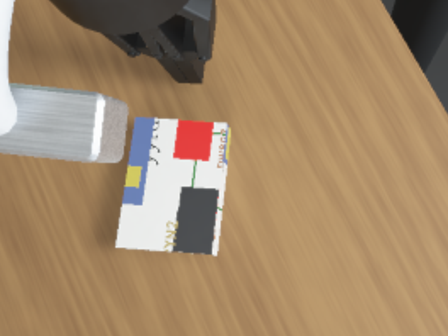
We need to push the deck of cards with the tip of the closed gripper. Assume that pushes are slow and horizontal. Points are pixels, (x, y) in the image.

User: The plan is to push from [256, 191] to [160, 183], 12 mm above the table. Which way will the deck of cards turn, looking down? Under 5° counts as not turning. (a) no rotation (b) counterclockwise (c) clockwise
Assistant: a
